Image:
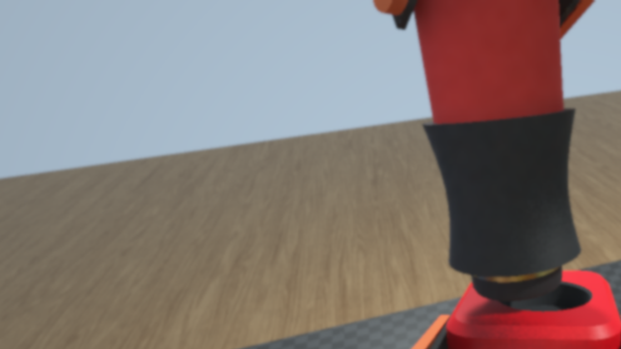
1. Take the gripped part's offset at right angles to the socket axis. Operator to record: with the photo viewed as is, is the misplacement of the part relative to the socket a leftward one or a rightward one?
Leftward
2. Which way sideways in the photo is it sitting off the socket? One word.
left
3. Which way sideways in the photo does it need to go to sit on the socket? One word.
right
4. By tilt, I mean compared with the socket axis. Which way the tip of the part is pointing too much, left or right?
It points too much to the right.
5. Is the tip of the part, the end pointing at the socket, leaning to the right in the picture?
Yes
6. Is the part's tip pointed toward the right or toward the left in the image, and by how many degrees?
Toward the right, 5°
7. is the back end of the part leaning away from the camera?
no
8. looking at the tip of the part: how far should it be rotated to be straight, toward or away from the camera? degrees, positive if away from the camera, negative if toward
-4°
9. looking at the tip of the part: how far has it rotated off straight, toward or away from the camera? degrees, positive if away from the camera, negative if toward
+4°
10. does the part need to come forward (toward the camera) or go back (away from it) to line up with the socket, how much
back, 5.5 mm
